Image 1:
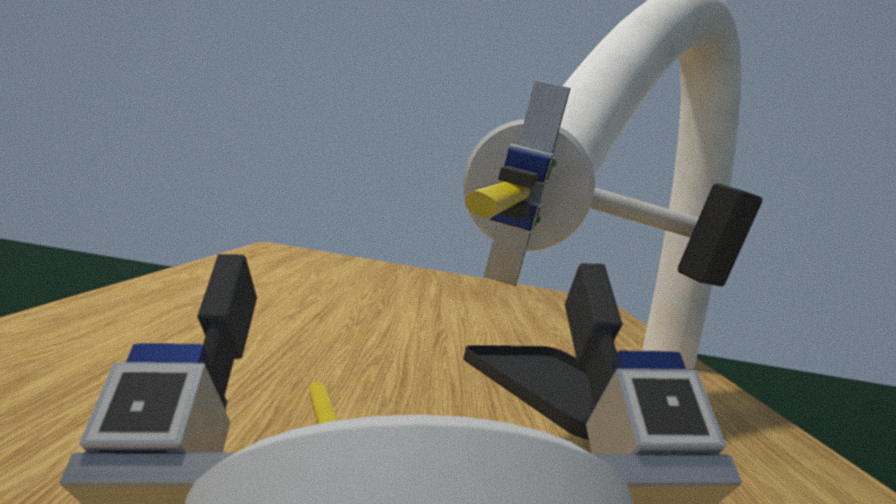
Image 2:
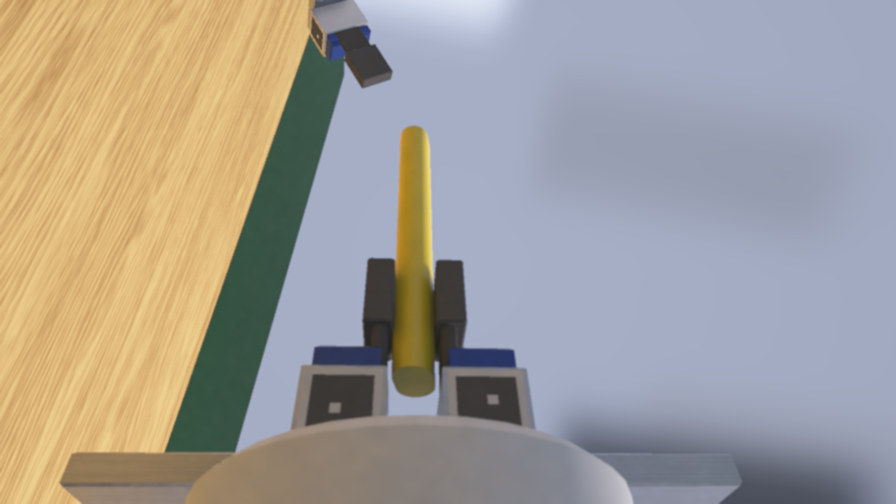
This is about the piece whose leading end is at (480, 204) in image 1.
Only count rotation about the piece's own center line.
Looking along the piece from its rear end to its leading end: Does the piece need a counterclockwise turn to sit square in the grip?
No

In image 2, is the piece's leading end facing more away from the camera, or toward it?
Away

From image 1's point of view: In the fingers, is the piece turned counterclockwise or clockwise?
Clockwise

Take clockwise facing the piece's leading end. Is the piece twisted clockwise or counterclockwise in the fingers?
Clockwise
